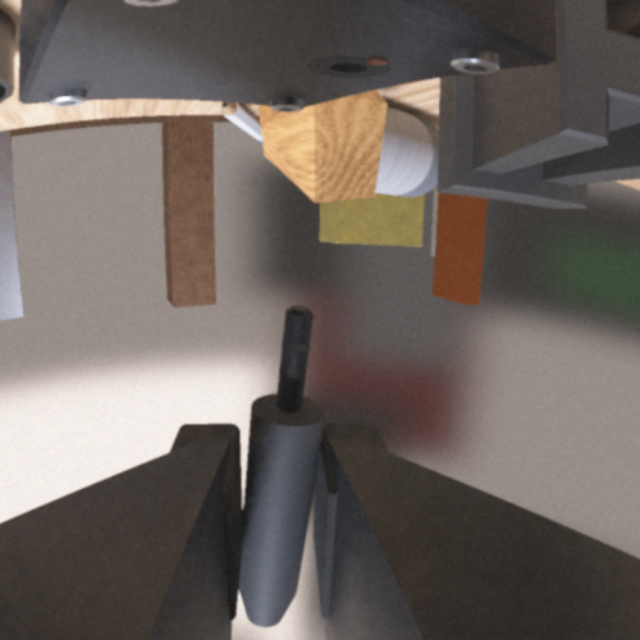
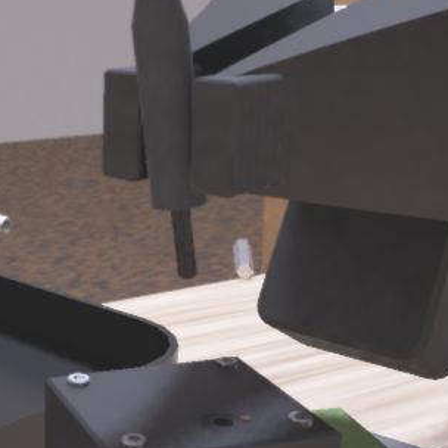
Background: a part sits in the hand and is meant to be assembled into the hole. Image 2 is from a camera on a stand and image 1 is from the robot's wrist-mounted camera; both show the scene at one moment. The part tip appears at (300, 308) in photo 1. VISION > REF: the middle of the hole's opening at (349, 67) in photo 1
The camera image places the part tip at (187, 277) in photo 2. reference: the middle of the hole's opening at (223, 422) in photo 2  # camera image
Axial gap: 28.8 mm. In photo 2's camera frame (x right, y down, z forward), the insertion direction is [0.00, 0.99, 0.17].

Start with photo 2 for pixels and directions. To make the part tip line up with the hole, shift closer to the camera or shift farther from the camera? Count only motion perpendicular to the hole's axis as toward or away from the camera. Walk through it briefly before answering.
Photo 2: tip at (187, 277), hole at (223, 422)
Photo 1: tip at (300, 308), hole at (349, 67)
Let g be the gap along the axis, d the offset away from photo 2's camera, and s the offset to the right in photo 2
s ≈ -7.3 mm
In photo 2 it looks 25.4 mm out along the axis: 0.92 g + 0.4 d + 0.01 s = 25.4
In photo 1 it looks 29.2 mm out along the axis: 0.96 g - 0.25 d - 0.12 s = 29.2
Solving: g = 28.8 mm, d = -2.6 mm
=> Farther
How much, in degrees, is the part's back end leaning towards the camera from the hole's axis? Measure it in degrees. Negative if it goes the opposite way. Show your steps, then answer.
If it were straight, the part would be seen about 73° from end-on
It's seen about 72° from end-on
Its back end leans 73 - 72 = 1° closer to the camera, so its tip points farther from the camera
=> +1
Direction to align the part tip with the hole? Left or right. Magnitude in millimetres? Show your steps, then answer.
Tip at (187, 277), hole at (223, 422)
Gap along the axis ≈ 28.8 mm
Pushed straight in, it lands at (183, 425)
Its miss has a component of 39.5 px left
Scale that way ≈ 5.38 px/mm
Offset = 39.5 / 5.38 = 7.3 mm
=> 7.3 mm right
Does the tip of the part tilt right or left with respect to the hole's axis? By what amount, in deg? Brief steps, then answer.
Tip at (187, 277)
30 mm back along its center line: (170, 116)
If it were straight, that would be at (192, 114)
The difference has a component of 22.1 px left
At about 5.65 px/mm, that's 22.1 / 5.65 = 3.9 mm
Its back end leans asin(3.9 / 30) = 7° that way, so its tip points right
=> 7° right
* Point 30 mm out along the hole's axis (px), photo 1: (343, 327)
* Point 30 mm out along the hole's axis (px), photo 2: (228, 269)
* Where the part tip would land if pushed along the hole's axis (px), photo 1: (302, 78)
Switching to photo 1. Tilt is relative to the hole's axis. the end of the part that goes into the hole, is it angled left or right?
right
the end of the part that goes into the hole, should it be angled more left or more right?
left
